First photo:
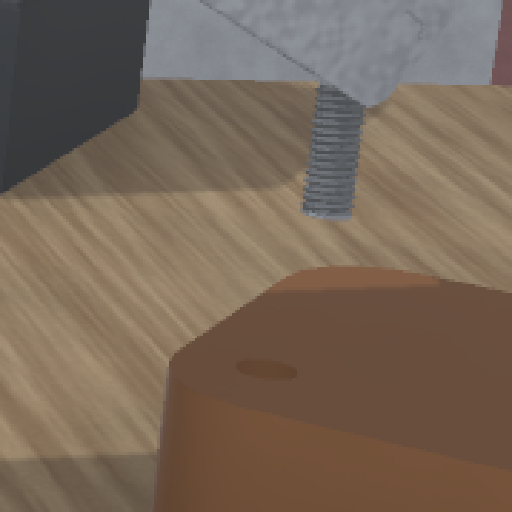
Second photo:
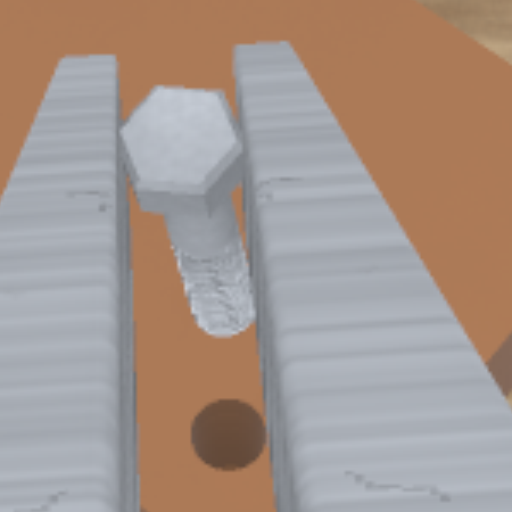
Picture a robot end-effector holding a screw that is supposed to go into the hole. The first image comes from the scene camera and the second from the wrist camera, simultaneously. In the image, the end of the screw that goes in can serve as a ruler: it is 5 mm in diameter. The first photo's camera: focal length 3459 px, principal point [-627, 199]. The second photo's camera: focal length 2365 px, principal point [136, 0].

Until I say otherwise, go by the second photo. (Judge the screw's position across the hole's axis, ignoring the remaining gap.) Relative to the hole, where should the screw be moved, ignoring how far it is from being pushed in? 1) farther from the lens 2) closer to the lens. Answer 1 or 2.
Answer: 2
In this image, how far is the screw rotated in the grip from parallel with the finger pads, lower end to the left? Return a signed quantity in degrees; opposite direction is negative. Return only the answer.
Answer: -6
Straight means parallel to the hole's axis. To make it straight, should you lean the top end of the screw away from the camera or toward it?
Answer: toward
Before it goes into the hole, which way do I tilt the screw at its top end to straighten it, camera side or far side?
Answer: Camera side
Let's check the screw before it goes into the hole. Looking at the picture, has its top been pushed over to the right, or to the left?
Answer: Left
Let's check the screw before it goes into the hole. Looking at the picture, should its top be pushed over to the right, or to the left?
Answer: Right
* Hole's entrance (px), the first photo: [267, 369]
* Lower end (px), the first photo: [326, 215]
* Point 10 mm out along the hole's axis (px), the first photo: [279, 271]
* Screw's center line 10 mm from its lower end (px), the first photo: [339, 112]
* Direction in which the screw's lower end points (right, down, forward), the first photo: [-0.07, 0.98, 0.19]
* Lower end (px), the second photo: [224, 307]
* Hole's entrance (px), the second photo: [228, 434]
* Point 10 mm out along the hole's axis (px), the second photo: [226, 386]
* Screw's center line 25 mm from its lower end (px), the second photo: [179, 138]
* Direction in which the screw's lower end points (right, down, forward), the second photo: [0.15, 0.55, 0.82]
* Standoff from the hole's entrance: 16 mm
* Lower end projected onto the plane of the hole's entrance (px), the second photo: [228, 388]
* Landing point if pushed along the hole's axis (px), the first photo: [305, 370]
